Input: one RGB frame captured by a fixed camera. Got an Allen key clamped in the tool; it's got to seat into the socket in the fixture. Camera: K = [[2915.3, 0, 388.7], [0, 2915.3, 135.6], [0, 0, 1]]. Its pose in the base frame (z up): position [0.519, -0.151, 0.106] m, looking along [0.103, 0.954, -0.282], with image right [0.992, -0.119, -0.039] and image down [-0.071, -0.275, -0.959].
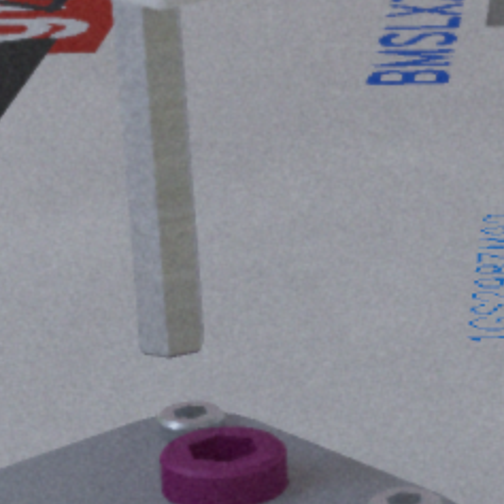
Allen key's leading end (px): (172, 348)
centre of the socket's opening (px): (222, 448)
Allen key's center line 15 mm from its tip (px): (158, 156)
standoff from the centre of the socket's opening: 8.7 mm
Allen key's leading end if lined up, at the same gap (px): (216, 342)
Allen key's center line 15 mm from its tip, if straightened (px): (160, 158)
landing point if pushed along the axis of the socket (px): (179, 455)
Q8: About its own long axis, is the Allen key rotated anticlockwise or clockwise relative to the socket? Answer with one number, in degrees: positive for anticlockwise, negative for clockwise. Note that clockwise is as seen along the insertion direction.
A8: -14
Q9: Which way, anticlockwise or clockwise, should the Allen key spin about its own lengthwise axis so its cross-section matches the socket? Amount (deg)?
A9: 14 deg anticlockwise
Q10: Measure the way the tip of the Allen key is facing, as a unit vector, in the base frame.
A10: [0.01, -0.05, -1.00]
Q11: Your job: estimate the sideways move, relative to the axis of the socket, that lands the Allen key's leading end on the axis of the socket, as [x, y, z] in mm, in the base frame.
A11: [3.4, 0.7, 0.0]
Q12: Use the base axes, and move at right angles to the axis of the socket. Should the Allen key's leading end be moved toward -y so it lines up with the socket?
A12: no
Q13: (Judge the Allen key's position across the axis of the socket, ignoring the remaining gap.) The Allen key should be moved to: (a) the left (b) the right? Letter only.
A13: b
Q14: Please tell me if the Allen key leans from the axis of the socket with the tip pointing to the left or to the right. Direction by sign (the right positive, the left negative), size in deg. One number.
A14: 1
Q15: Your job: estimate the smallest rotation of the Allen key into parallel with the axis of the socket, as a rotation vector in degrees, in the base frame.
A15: [3, 1, 0]
